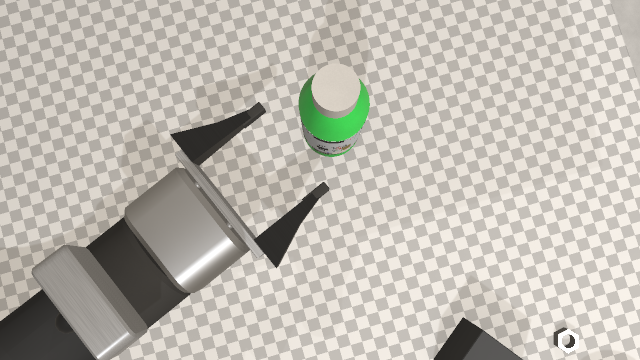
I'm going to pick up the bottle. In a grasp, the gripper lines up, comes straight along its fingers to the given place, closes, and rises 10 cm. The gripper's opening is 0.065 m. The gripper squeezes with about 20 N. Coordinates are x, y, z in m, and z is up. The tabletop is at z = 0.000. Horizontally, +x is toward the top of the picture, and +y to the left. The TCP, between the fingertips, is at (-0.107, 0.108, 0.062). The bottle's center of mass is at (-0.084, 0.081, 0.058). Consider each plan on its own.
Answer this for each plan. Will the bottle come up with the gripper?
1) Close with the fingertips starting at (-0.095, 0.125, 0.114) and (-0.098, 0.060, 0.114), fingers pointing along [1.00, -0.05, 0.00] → No.
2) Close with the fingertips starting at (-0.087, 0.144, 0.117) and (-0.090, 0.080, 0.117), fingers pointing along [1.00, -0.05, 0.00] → No.
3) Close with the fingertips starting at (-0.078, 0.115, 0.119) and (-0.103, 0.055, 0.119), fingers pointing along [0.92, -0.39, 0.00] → No.
